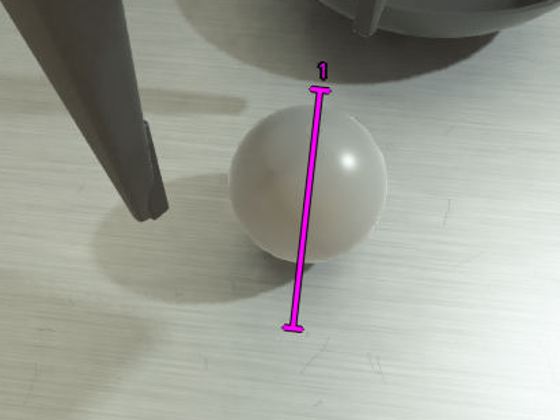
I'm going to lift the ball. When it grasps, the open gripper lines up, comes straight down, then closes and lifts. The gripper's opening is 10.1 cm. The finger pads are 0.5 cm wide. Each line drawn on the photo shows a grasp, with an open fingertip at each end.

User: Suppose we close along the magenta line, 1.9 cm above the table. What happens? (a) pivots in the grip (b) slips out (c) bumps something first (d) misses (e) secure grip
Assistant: e
